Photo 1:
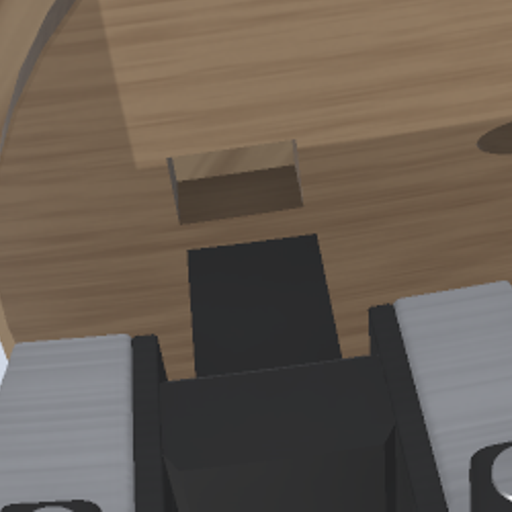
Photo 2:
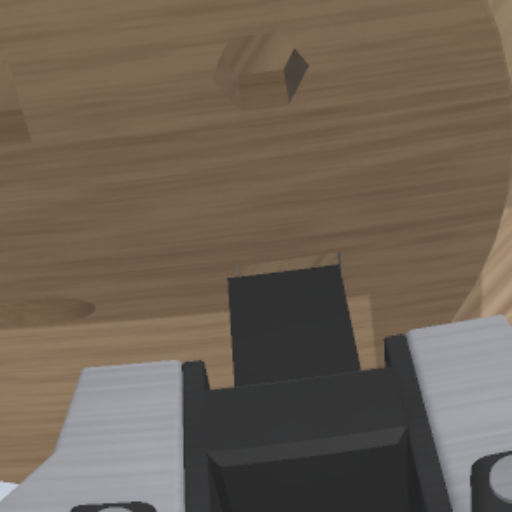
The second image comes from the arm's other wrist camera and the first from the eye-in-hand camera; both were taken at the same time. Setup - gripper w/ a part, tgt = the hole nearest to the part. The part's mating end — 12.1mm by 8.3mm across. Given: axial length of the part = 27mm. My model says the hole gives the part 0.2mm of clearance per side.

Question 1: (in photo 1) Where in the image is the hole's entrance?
(236, 183)
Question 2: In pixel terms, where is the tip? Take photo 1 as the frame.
(255, 273)
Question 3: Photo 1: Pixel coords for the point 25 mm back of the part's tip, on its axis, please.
(286, 489)
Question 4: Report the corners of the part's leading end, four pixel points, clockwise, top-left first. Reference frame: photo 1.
(186, 249), (316, 233), (321, 294), (198, 309)
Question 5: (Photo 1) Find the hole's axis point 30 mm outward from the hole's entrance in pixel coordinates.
(271, 424)
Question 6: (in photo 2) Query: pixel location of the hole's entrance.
(291, 285)
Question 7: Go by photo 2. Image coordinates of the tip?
(287, 298)
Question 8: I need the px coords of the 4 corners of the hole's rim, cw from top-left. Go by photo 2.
(234, 266), (340, 252), (345, 302), (244, 316)
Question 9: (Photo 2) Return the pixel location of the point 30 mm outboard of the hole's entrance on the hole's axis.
(318, 494)
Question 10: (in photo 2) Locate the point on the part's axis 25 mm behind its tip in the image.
(312, 483)
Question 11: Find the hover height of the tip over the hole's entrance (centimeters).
0.74 cm
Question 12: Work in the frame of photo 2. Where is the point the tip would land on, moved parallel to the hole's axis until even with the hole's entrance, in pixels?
(281, 253)
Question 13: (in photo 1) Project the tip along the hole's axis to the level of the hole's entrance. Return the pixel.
(248, 222)
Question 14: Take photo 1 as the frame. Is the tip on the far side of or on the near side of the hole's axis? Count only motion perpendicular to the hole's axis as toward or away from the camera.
Far side
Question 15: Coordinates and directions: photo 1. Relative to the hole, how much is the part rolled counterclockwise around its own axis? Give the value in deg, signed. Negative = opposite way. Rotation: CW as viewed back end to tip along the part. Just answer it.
-1
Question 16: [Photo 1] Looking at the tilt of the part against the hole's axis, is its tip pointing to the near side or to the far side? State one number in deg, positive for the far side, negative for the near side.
-1
